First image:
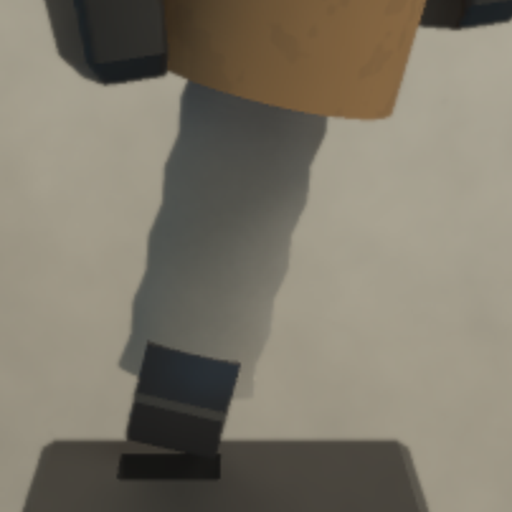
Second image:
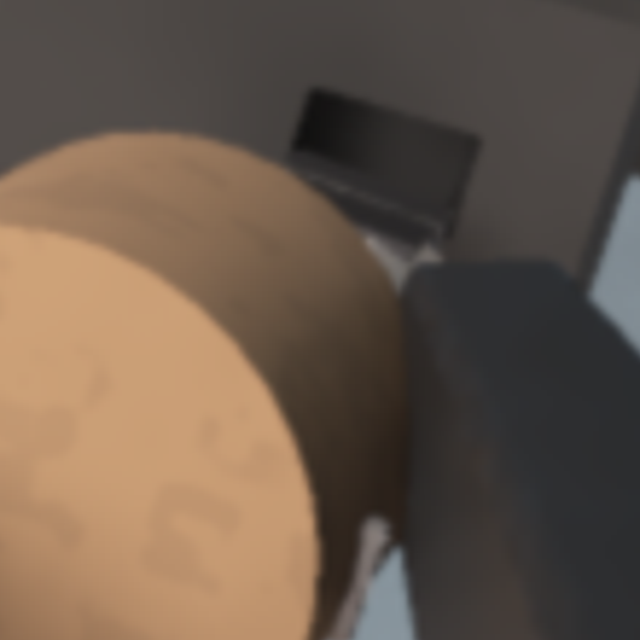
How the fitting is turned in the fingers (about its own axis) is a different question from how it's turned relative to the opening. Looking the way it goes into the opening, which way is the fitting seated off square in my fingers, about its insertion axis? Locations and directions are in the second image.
Clockwise

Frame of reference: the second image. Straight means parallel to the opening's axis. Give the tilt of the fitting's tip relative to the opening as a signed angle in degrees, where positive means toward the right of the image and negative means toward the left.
+13°

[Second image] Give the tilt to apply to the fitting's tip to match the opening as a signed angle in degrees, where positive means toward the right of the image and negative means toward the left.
-13°

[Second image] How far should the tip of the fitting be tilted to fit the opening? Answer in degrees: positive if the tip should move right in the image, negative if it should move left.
-13°

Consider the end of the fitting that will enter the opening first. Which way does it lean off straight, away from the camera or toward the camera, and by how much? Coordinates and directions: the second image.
Away from the camera, 6°

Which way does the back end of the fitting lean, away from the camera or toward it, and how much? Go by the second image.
Toward the camera, 6 degrees.

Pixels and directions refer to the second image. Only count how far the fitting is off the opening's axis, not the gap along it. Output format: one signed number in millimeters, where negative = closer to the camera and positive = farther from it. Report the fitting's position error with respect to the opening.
2.3

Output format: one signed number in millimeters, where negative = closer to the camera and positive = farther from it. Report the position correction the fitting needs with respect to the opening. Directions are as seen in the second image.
-2.3
